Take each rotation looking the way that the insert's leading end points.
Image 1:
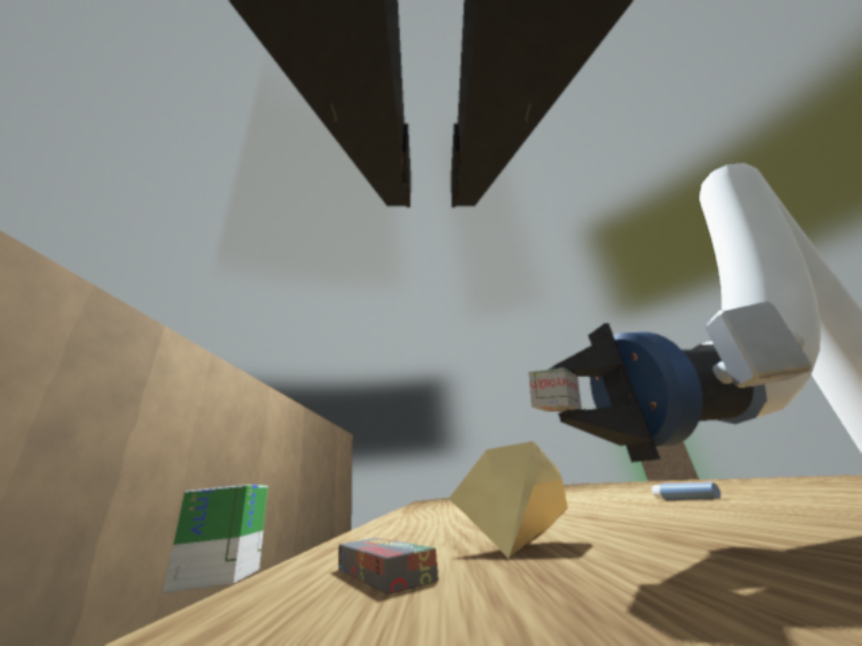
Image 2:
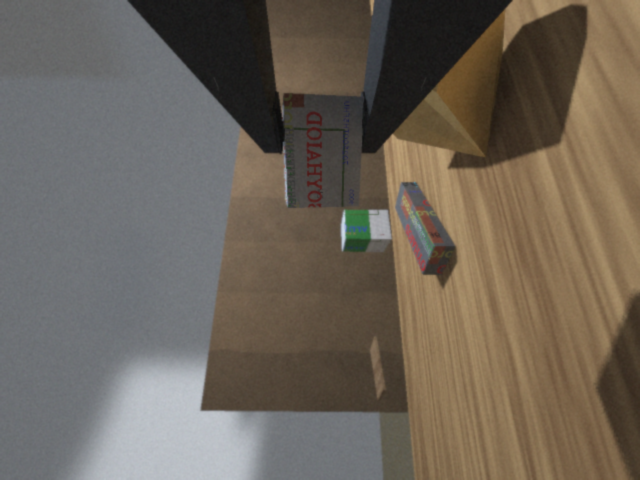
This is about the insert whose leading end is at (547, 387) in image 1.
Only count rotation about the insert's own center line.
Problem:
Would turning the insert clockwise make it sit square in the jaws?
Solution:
yes
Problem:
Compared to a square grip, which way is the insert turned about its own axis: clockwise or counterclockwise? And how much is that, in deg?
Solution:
counterclockwise, 9 degrees
